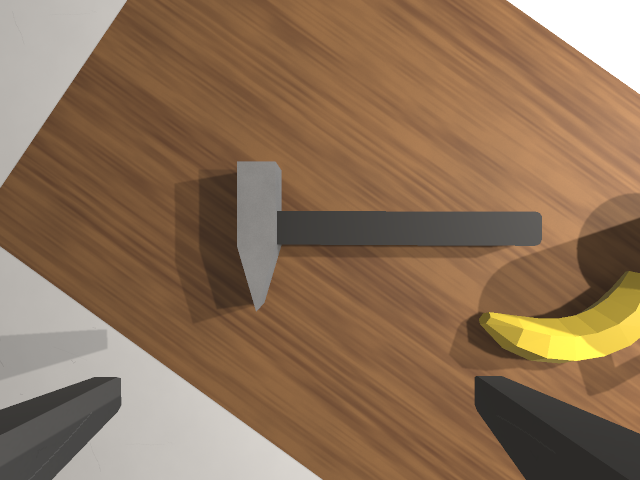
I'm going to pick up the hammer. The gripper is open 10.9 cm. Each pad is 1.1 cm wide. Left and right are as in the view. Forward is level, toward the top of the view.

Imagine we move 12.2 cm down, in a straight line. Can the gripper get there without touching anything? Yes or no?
Yes

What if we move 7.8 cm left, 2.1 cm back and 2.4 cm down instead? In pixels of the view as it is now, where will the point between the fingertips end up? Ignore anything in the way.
(106, 408)

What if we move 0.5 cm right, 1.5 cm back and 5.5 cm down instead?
(317, 359)

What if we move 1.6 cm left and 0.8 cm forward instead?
(242, 364)
